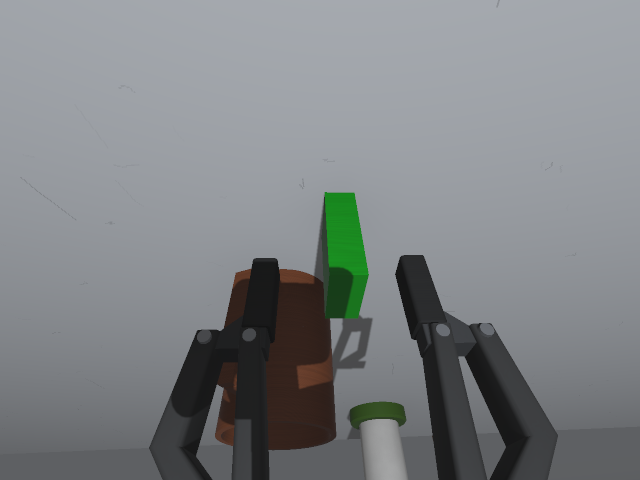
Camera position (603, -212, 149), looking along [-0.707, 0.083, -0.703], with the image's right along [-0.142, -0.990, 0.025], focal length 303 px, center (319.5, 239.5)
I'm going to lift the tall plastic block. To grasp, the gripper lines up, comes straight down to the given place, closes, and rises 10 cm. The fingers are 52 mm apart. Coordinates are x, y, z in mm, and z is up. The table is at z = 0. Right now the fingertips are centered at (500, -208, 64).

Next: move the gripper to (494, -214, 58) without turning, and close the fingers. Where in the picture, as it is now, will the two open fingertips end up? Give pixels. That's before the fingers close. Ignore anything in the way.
(297, 265) and (408, 262)

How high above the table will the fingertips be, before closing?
58 mm

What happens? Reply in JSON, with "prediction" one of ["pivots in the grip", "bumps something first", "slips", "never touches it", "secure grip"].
{"prediction": "secure grip"}
